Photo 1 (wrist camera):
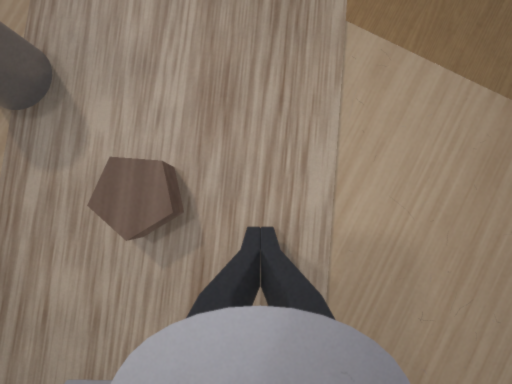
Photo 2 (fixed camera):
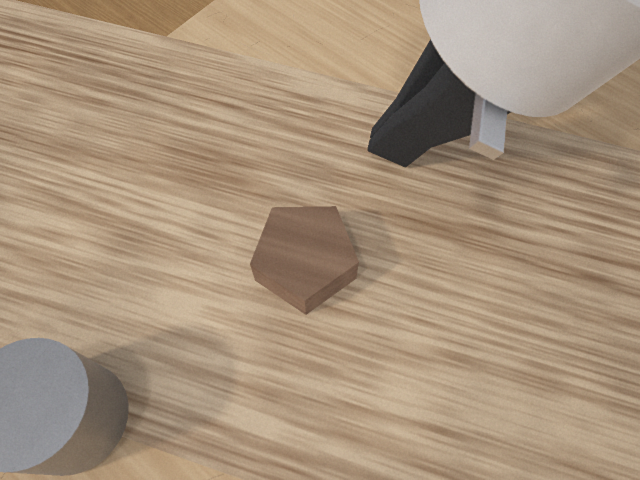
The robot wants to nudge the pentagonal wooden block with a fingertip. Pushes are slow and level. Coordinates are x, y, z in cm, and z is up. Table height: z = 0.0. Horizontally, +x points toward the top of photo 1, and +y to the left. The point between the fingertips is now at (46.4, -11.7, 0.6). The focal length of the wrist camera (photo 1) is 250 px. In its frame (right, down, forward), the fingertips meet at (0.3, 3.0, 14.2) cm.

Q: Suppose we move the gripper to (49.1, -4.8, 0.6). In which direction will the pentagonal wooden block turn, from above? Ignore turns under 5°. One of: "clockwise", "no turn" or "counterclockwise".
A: no turn

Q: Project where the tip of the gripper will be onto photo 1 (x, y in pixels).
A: (141, 196)

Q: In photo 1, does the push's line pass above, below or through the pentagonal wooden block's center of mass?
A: Through it
